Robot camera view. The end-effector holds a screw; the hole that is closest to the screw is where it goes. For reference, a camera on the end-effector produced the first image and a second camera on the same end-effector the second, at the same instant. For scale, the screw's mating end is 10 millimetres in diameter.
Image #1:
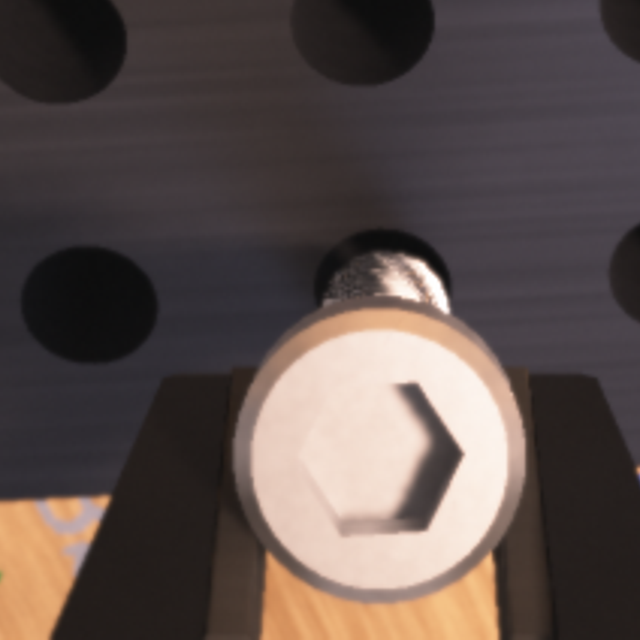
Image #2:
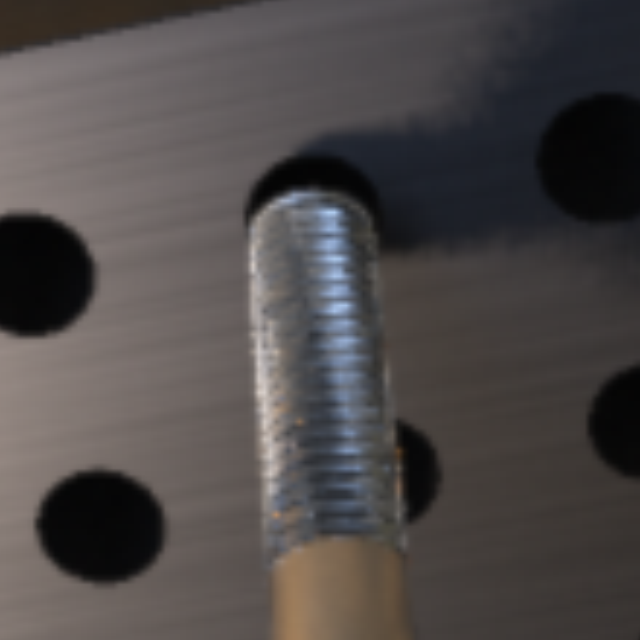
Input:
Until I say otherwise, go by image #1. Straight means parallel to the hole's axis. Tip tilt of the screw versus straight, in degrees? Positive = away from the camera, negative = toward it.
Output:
+25°

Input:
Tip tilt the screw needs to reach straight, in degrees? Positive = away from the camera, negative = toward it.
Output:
-25°

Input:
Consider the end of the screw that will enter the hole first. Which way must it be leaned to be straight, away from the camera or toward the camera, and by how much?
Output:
Toward the camera, 25°
